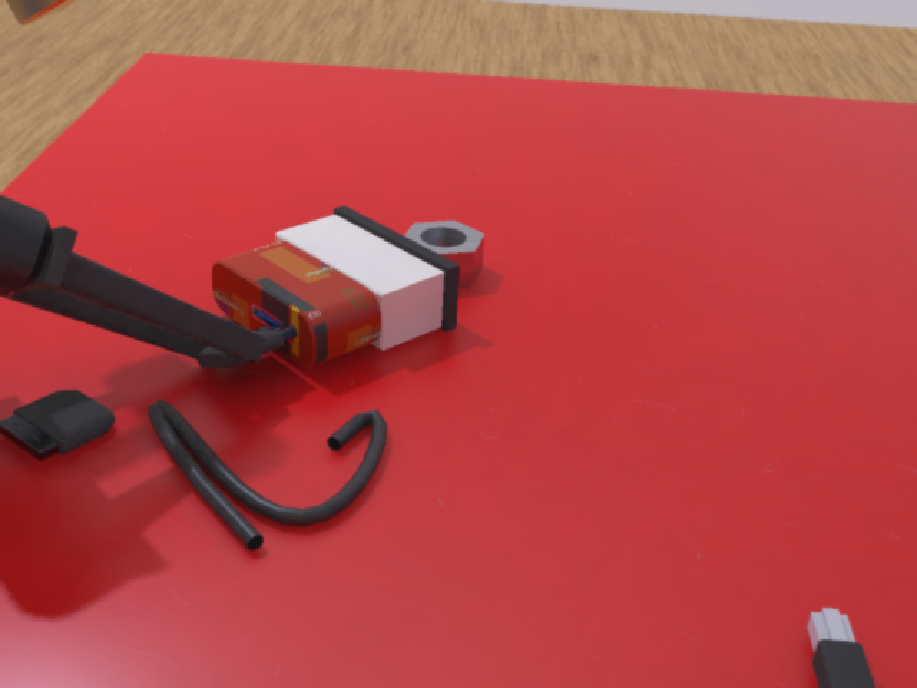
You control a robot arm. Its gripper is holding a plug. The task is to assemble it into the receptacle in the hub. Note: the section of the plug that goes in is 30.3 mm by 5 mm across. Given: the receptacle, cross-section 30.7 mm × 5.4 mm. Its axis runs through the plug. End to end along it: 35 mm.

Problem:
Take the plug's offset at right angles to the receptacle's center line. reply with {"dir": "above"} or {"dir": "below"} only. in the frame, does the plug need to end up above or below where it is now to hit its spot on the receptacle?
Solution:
{"dir": "above"}
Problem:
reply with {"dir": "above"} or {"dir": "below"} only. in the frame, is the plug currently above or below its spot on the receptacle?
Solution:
{"dir": "below"}
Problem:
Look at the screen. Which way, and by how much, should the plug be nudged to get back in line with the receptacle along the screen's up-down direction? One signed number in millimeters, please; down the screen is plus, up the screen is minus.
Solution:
-5 mm
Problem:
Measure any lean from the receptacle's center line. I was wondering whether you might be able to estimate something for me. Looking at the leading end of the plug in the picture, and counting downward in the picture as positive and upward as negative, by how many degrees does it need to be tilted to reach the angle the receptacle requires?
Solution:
+3.5°
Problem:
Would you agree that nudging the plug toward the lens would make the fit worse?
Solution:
Yes
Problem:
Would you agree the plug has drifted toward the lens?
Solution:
Yes
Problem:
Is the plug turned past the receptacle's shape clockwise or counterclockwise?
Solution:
counterclockwise
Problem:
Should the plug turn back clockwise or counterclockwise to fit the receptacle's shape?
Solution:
clockwise
